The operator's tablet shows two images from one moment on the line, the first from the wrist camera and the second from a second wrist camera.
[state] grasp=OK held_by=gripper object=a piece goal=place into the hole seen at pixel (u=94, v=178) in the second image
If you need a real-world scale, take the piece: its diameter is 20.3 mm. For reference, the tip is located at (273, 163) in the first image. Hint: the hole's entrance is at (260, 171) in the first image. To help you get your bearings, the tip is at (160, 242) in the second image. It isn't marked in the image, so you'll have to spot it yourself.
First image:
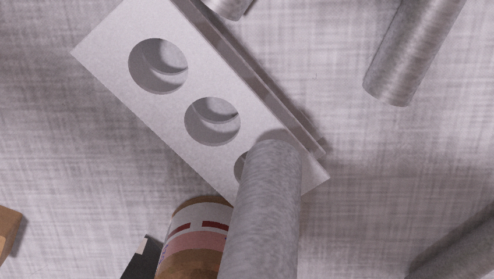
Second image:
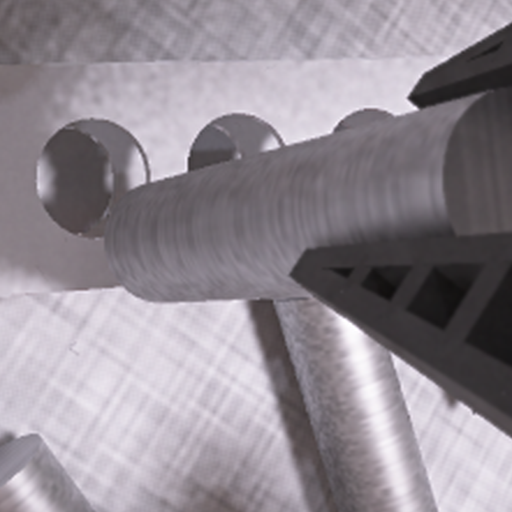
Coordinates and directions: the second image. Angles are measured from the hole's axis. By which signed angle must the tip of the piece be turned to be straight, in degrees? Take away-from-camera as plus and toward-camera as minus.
+3°
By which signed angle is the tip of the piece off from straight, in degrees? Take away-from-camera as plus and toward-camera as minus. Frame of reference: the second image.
-3°
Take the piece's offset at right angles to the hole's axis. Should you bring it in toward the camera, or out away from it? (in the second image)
In toward the camera
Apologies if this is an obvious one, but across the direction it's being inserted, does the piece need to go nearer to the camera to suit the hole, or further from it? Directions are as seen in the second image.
nearer
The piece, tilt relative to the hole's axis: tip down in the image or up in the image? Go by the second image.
Down
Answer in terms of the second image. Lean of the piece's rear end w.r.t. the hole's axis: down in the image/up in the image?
Up
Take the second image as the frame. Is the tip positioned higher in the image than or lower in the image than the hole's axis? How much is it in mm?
11.4 mm lower
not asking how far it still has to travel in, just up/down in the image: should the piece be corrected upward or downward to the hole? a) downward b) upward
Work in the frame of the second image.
b
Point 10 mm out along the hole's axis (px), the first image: (259, 186)
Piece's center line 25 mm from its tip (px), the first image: (267, 208)
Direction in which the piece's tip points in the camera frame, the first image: [0.13, -0.52, 0.85]
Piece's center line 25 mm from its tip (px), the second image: (231, 231)
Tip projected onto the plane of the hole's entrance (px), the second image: (133, 241)
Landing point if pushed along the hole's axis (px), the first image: (273, 144)
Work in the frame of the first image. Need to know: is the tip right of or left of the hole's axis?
Right
